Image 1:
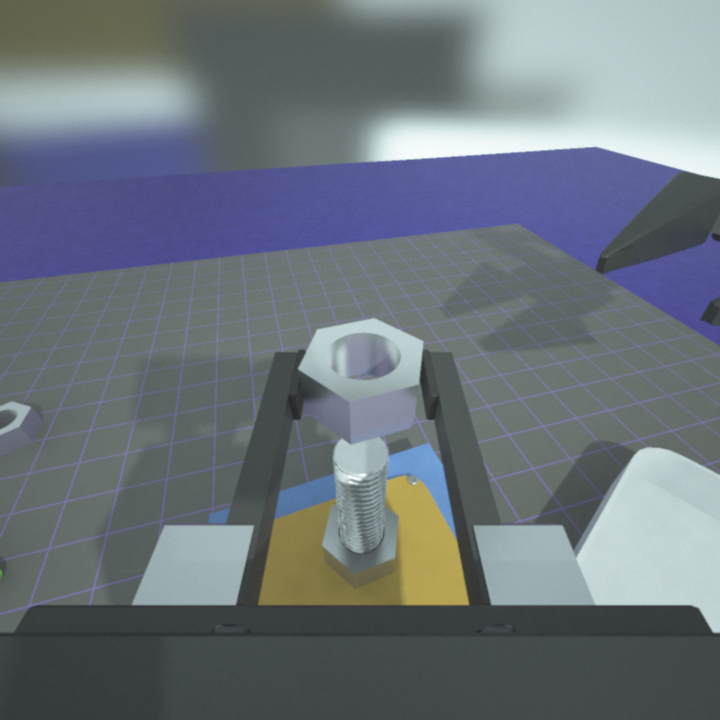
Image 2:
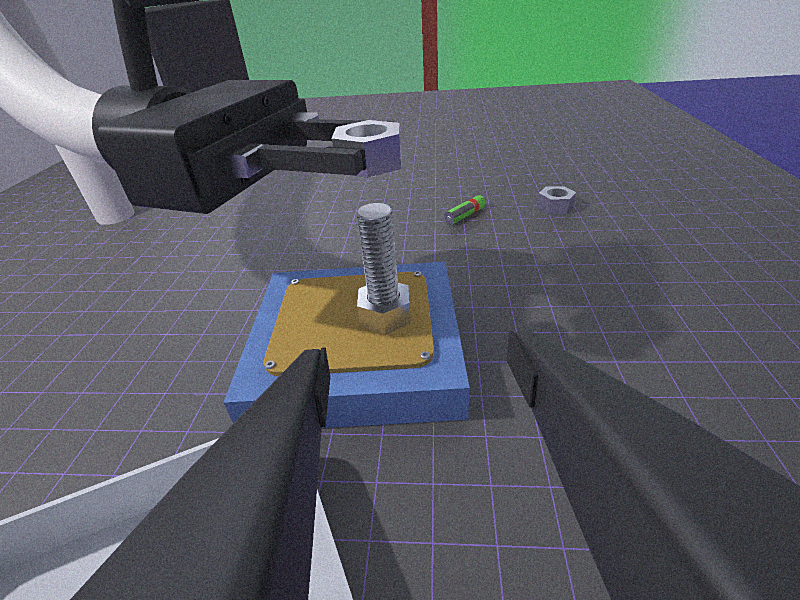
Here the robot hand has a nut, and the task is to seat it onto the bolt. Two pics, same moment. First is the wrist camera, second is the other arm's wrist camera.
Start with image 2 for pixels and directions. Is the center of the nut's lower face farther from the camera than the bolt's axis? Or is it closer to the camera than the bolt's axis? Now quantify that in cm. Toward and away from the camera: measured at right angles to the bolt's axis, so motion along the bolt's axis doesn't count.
0.13 cm closer
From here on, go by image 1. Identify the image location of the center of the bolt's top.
[361, 451]
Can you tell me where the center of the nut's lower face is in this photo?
[363, 397]
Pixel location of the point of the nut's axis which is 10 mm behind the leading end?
[363, 373]
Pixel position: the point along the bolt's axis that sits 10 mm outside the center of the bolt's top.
[360, 433]
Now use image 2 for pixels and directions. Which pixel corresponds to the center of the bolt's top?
[373, 210]
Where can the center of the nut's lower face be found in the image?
[370, 164]
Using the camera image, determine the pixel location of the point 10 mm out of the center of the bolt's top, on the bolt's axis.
[372, 192]
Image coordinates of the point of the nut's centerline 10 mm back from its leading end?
[368, 144]
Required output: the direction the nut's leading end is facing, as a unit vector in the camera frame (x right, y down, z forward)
[0.07, 0.80, 0.60]
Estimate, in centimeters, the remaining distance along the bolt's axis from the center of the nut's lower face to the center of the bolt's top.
2.59 cm
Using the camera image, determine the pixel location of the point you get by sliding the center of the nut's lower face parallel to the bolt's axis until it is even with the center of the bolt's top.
[375, 210]
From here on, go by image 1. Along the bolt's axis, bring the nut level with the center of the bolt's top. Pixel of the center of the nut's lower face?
[363, 448]
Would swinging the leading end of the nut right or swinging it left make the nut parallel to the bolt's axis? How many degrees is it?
0°
